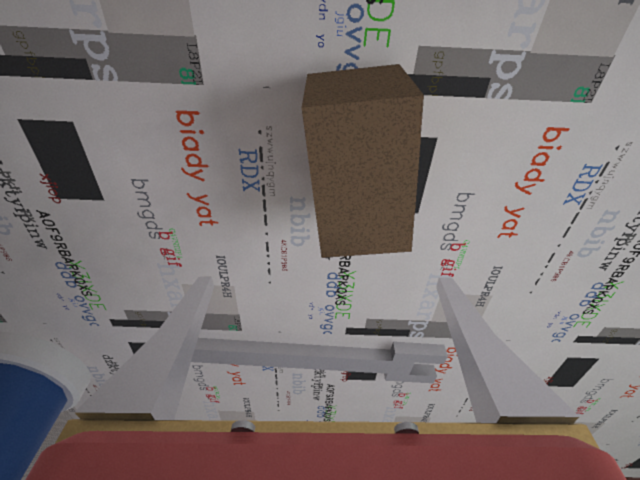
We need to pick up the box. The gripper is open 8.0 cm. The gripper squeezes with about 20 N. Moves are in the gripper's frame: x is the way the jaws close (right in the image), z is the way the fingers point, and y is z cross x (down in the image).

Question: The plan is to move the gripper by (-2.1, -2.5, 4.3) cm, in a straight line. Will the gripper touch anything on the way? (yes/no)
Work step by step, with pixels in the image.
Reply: Path of the gripper's tip: (324, 281) to (274, 162)
Height above the table: 7.1 cm to 2.8 cm
After 3.2 cm, a finger hits the box at (406, 202).
Answer: yes
